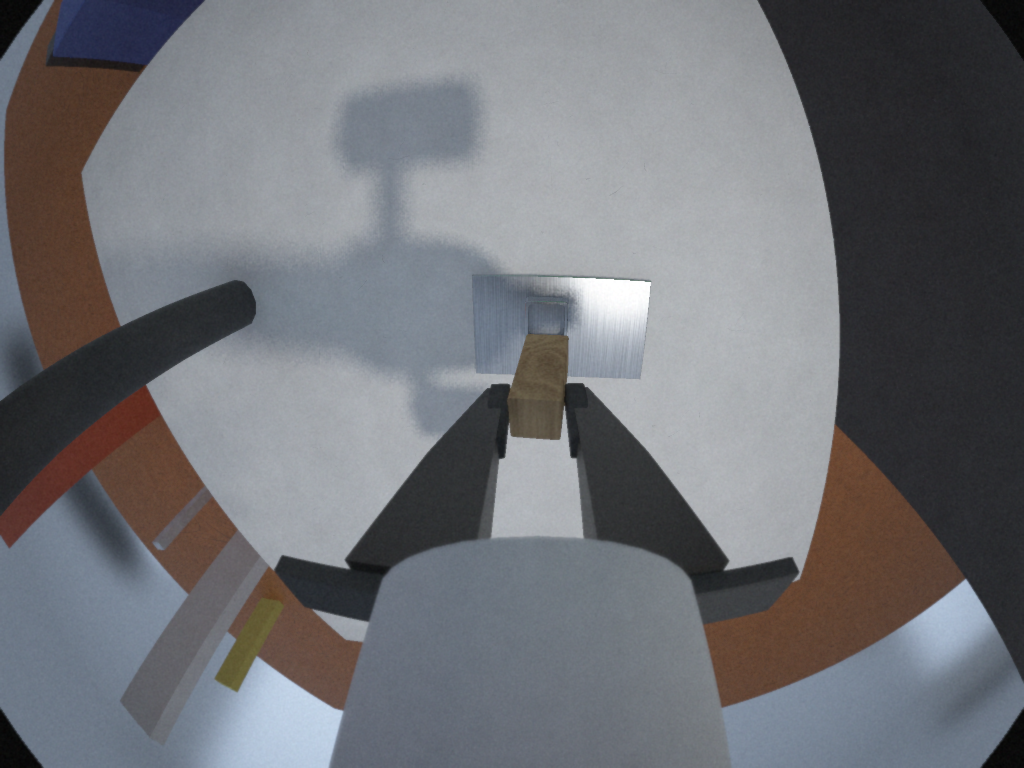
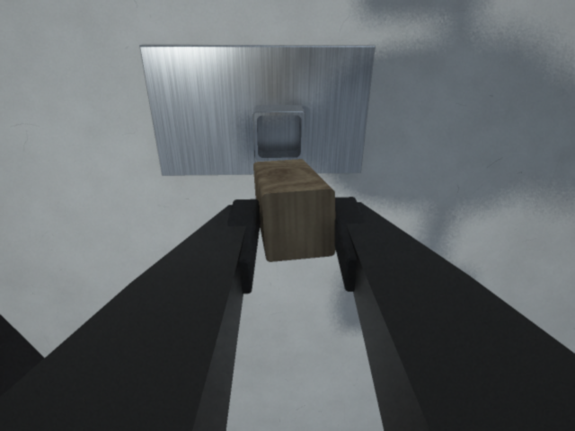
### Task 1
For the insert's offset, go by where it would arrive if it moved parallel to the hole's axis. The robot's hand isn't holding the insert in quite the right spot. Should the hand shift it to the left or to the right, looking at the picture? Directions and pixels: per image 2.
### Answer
It should shift it to the right.
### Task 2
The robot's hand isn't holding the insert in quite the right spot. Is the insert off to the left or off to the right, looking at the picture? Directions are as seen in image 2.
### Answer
It's off to the left.
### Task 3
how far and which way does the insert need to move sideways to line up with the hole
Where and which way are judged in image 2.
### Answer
1.5 mm right
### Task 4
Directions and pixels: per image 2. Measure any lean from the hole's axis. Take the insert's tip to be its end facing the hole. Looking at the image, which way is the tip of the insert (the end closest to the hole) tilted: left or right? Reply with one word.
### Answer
left
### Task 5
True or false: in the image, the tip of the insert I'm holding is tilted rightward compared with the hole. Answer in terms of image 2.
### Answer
False
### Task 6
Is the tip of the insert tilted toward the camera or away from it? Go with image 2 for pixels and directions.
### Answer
away
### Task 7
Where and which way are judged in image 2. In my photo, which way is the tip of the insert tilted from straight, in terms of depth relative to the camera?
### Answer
Away from the camera
